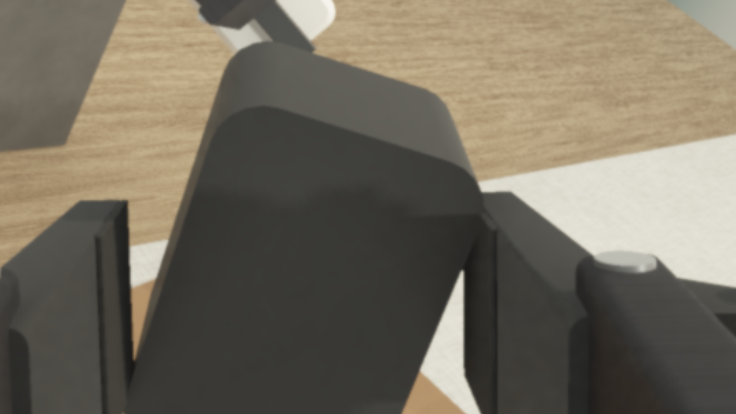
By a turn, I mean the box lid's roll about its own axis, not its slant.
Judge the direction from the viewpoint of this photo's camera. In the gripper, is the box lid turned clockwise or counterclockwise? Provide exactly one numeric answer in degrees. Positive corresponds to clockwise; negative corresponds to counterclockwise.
20
